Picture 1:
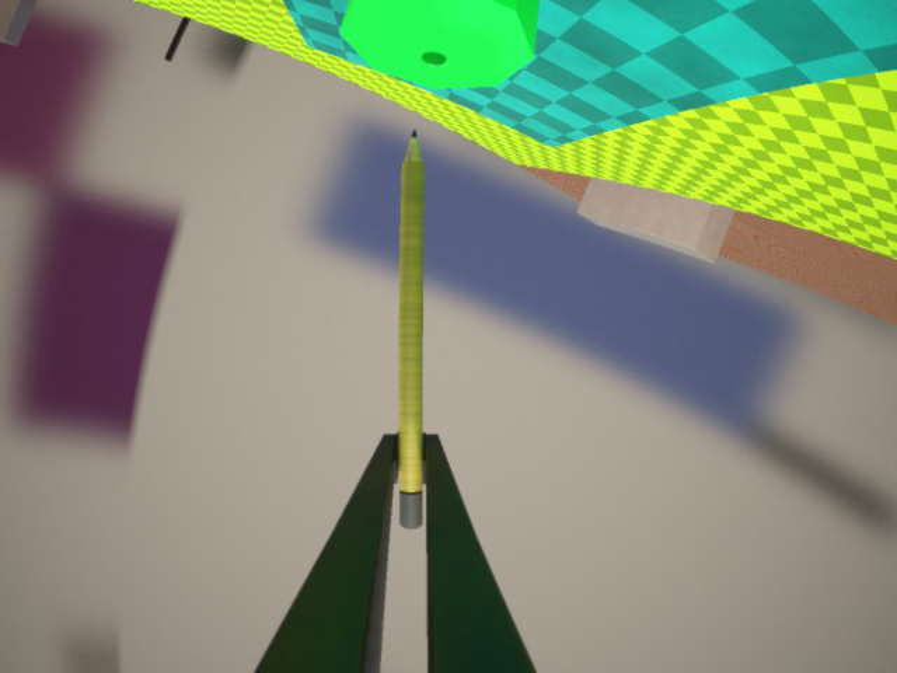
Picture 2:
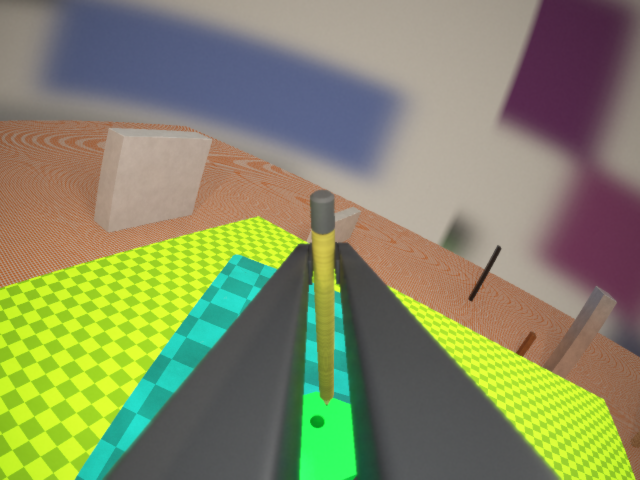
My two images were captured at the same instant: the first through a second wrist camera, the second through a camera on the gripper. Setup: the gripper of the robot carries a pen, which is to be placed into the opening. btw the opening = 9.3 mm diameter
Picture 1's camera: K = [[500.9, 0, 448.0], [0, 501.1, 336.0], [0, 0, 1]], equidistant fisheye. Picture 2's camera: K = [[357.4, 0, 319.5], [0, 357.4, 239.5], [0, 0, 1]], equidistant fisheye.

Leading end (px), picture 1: (414, 130)
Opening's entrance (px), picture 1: (434, 59)
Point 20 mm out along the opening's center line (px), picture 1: (425, 104)
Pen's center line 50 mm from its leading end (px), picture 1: (411, 273)
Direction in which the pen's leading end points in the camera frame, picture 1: [0.01, -1.00, 0.02]
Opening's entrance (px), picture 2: (317, 421)
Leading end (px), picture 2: (326, 405)
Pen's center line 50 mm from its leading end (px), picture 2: (325, 355)
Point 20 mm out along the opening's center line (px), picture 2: (321, 408)
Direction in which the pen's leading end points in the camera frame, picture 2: [0.02, 0.81, 0.59]
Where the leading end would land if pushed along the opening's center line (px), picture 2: (319, 427)
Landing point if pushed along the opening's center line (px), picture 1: (430, 52)
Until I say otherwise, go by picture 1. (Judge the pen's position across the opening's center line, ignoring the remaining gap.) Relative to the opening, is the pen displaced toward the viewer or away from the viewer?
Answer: Toward the viewer
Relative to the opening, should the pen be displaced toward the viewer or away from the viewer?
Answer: Away from the viewer
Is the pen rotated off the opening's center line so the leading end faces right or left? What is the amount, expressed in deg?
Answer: Left, 9°
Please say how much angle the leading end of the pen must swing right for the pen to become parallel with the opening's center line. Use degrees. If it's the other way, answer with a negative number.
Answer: 9
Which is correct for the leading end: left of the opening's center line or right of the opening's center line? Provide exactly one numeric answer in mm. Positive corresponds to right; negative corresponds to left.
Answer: -1.9
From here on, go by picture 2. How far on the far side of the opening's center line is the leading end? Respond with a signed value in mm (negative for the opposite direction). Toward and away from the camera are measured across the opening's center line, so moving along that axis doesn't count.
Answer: -4.1
